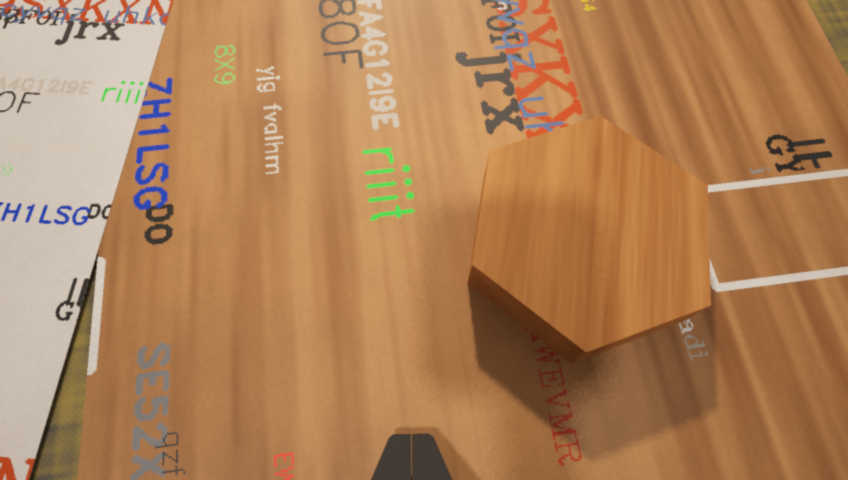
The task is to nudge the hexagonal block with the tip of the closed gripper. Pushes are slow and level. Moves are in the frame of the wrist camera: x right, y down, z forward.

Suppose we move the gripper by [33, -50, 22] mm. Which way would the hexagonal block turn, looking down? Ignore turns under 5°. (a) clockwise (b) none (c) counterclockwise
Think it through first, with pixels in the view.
The push goes from [411, 442] to [550, 205].
In the view, it goes mostly up.
The center of mass is at [586, 234].
The push's line passes left of the center of mass.
Pushing up, left of the center of mass, turns it clockwise.
Answer: a
